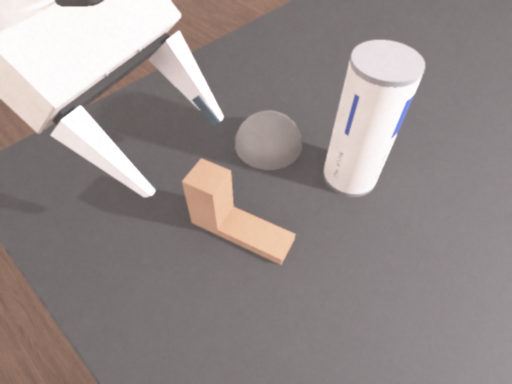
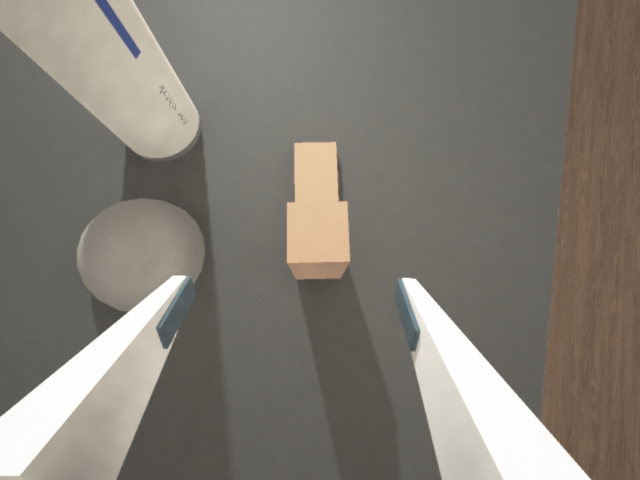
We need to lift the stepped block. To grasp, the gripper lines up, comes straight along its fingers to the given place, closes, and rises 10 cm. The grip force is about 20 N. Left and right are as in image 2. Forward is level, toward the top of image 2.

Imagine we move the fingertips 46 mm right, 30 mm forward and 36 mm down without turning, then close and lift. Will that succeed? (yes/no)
no

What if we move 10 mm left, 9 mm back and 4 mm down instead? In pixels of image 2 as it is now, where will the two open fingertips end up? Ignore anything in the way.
[171, 307] and [370, 309]

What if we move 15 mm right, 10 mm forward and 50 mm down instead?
[253, 277] and [399, 279]

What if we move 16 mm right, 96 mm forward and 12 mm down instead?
[250, 109] and [409, 111]

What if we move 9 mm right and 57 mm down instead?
[245, 295] and [387, 296]

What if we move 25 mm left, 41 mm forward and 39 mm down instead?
[183, 220] and [332, 222]

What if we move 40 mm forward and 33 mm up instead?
[168, 164] and [411, 167]

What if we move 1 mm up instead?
[193, 285] and [396, 287]
